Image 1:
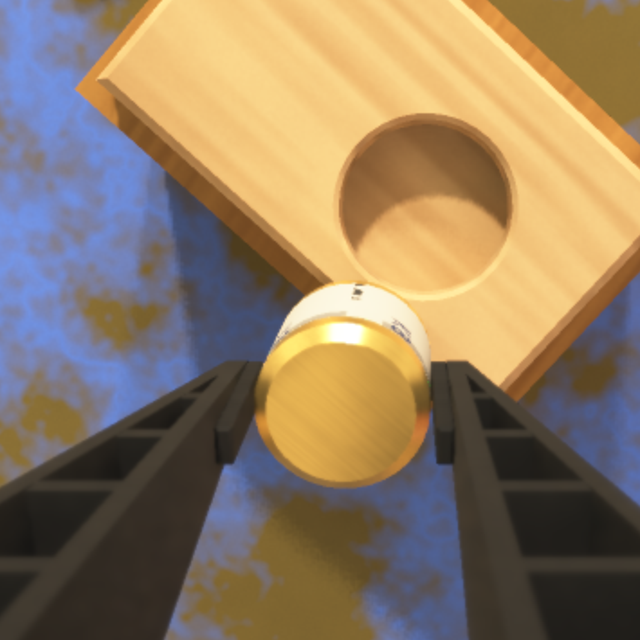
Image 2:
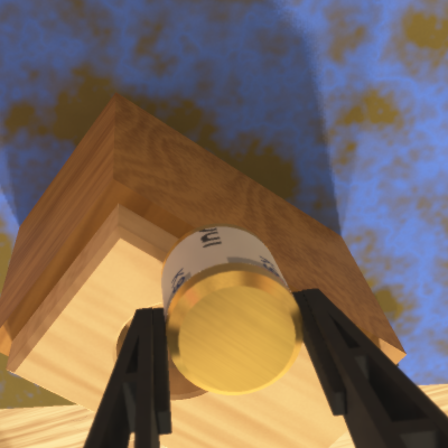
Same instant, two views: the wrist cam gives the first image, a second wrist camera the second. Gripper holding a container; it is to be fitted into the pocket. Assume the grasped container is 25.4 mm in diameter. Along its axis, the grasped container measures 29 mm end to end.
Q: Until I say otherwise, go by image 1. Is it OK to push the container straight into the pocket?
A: No. Swing the container's rear end 11° toward the top of the picture, pivoting on its leading end. Move the container 12 mm right and 24 mm toward the top of the picture. Then guide it straight in.
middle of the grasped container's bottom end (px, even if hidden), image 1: [355, 351]
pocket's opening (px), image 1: [425, 208]
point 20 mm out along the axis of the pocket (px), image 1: [426, 206]
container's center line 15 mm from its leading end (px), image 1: [348, 380]
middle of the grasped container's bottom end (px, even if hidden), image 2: [217, 273]
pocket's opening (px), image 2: [175, 352]
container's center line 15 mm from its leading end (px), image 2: [226, 304]
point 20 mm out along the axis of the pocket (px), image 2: [182, 416]
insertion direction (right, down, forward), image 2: [-0.03, -0.41, 0.91]
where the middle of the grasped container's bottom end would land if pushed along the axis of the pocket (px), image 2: [215, 265]
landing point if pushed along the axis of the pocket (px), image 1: [356, 349]
